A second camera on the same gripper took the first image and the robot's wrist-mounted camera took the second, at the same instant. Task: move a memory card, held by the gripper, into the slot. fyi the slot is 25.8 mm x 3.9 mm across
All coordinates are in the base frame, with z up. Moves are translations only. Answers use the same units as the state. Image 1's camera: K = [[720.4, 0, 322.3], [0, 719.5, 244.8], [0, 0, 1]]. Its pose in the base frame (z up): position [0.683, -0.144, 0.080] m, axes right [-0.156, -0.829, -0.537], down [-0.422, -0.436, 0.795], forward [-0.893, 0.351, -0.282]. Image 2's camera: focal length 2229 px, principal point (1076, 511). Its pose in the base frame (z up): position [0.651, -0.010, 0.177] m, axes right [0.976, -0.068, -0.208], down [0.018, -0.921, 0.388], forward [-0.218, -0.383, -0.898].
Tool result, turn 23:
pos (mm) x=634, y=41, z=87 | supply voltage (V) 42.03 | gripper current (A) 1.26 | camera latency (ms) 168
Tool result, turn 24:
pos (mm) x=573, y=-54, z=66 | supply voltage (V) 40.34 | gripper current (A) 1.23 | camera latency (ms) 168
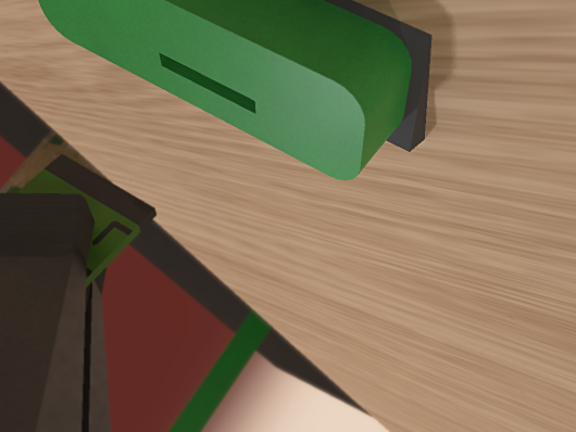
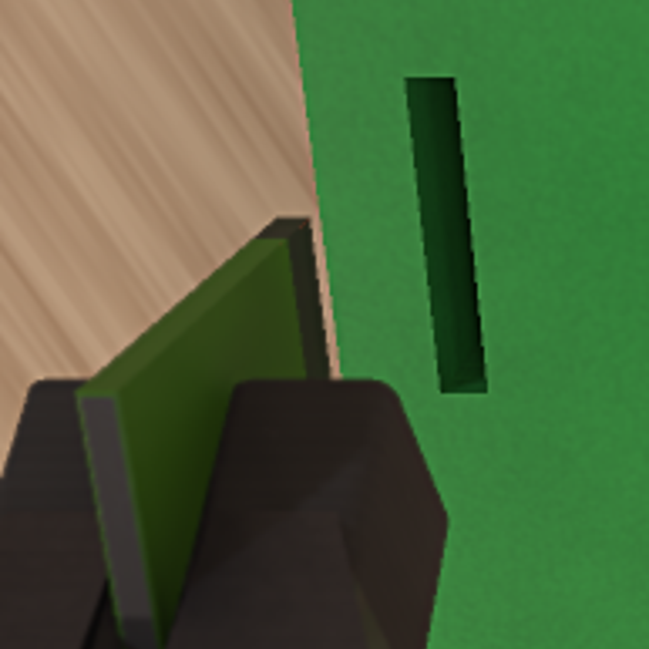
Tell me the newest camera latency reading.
168 ms
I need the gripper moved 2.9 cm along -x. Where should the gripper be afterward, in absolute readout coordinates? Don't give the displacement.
x=544, y=-54, z=66
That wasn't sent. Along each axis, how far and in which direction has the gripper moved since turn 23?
x=-61, y=-95, z=-21
